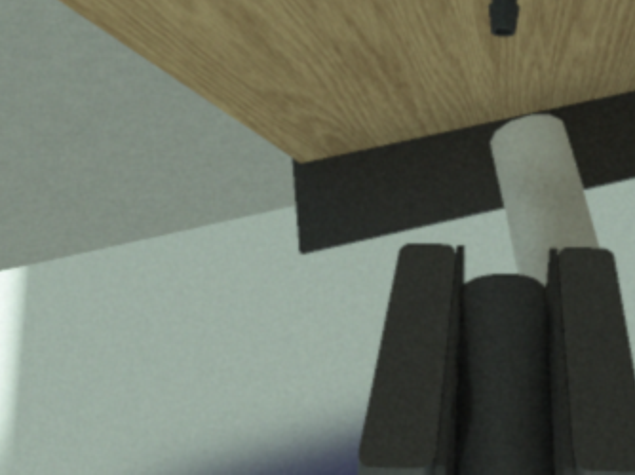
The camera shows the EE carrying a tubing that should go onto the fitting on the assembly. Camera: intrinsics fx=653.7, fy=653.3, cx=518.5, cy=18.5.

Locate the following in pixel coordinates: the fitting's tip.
(503, 32)
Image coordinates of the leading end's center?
(502, 287)
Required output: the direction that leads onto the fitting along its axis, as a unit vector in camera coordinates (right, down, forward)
[0.02, -0.90, 0.43]
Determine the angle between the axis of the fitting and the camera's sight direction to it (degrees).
65°
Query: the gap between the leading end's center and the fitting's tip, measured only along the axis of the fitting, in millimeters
28.9 mm
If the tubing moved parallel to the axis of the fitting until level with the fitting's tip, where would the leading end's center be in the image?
(509, 37)
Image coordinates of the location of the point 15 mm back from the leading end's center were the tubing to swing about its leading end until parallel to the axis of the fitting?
(498, 457)
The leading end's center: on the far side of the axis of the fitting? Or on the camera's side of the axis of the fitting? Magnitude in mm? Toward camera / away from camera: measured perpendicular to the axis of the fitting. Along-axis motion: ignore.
Far side, 1.4 mm
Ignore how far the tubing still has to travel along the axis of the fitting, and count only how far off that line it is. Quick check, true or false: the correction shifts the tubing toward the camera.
True
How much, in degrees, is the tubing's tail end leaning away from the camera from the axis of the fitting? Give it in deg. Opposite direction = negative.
-16
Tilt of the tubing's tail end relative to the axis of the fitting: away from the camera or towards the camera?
Towards
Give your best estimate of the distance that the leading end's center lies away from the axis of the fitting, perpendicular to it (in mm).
1.6 mm
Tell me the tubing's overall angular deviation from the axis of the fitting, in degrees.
16°
